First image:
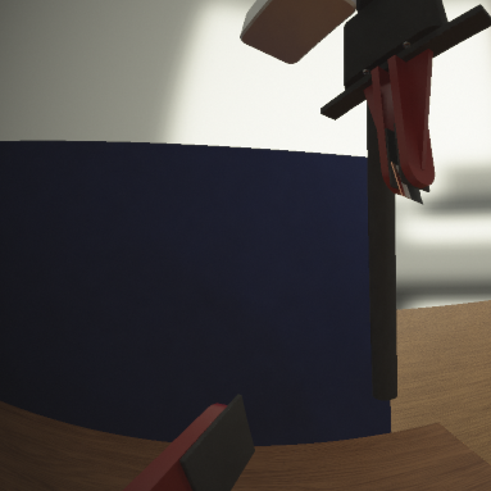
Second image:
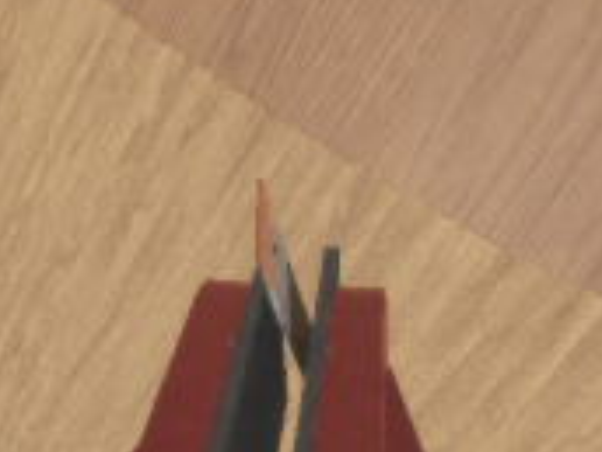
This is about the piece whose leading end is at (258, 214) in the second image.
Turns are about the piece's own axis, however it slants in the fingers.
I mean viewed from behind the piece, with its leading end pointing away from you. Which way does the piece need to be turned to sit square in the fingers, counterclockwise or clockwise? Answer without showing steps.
Counterclockwise

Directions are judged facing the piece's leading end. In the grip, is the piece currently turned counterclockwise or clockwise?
Counterclockwise
